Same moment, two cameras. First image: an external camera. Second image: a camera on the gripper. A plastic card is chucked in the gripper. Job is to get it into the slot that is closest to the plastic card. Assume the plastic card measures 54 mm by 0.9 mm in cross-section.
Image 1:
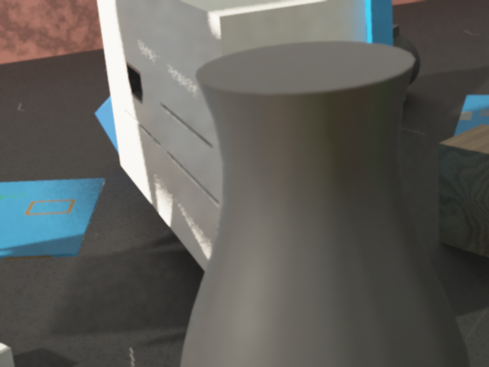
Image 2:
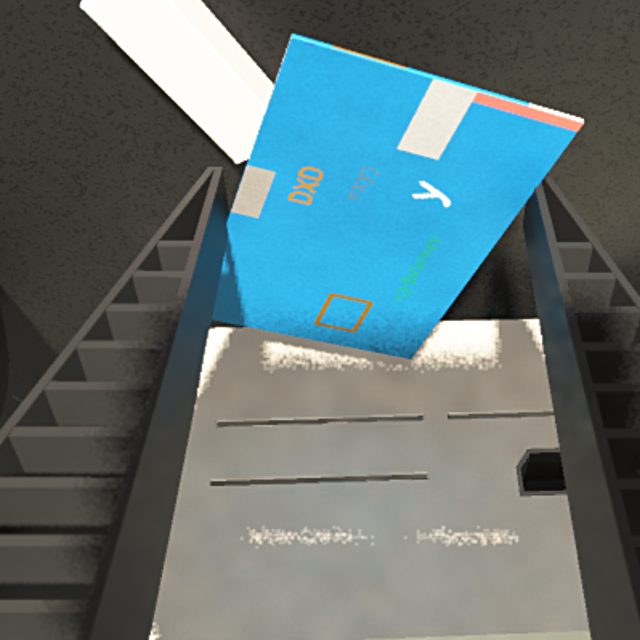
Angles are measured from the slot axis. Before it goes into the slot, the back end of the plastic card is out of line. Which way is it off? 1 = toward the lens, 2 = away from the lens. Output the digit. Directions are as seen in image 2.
1
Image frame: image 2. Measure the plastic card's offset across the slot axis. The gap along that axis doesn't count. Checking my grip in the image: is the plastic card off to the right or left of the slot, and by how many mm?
Left, 1.0 mm
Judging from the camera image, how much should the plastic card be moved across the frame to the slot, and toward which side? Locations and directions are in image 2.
1.0 mm toward the right
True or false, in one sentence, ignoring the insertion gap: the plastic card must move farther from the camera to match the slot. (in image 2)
False, it must not move farther from the camera.
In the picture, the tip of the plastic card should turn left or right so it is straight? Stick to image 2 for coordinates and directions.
right
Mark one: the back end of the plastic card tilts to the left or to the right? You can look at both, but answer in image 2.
right
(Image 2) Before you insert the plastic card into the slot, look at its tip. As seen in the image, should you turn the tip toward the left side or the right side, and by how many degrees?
The right side, 20 degrees
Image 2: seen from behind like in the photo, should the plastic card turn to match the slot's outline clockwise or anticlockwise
anticlockwise
